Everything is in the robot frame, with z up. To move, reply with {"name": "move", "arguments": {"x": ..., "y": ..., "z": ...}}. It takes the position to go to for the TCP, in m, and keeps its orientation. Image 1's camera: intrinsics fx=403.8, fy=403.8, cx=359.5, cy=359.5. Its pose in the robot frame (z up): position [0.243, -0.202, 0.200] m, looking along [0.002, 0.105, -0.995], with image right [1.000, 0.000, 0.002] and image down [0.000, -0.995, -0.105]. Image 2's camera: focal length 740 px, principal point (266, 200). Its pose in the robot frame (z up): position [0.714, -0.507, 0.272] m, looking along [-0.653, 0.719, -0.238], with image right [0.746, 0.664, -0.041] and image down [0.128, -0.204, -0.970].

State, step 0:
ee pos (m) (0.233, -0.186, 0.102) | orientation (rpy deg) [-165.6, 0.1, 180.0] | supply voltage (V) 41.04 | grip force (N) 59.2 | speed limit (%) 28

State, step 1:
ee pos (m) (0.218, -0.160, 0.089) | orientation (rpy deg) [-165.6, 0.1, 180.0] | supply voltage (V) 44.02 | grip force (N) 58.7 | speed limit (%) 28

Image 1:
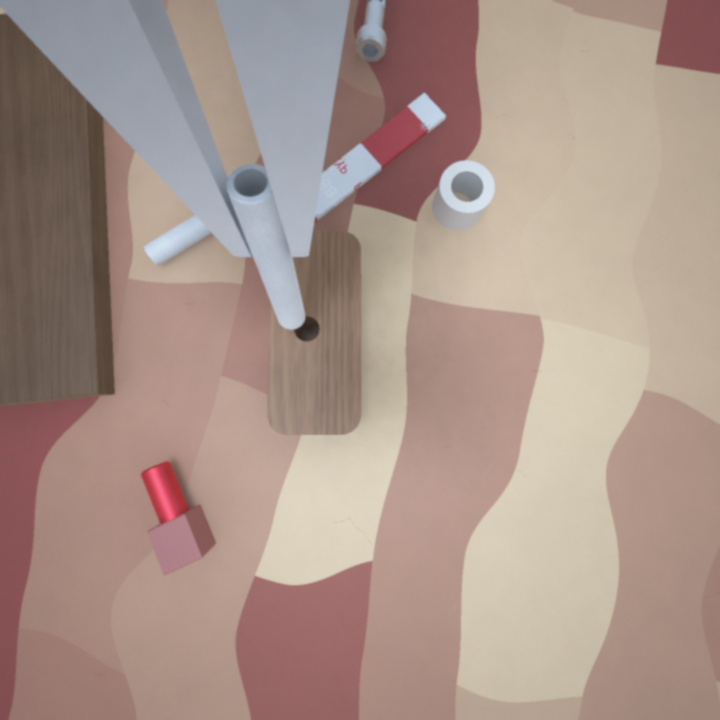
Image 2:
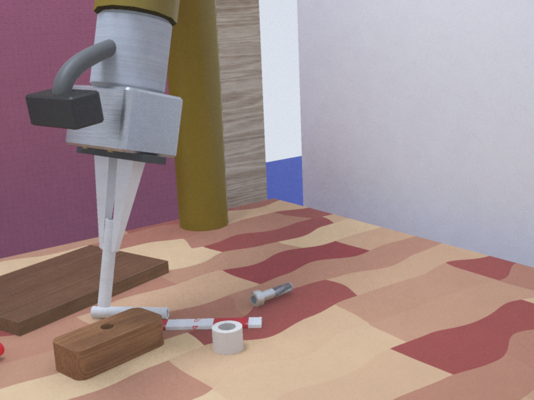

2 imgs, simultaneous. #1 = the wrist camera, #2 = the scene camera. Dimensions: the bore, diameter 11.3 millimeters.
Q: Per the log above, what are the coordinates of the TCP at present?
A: (0.218, -0.160, 0.089)
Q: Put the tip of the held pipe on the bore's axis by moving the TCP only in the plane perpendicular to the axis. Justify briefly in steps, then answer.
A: Now at (0.218, -0.160, 0.089)
Move by (0.004, -0.002, 0.000)
x: 0.218 + 0.004 = 0.222
y: -0.160 - 0.002 = -0.162
z: 0.089 + 0.000 = 0.089
So: {"name": "move", "arguments": {"x": 0.222, "y": -0.162, "z": 0.089}}
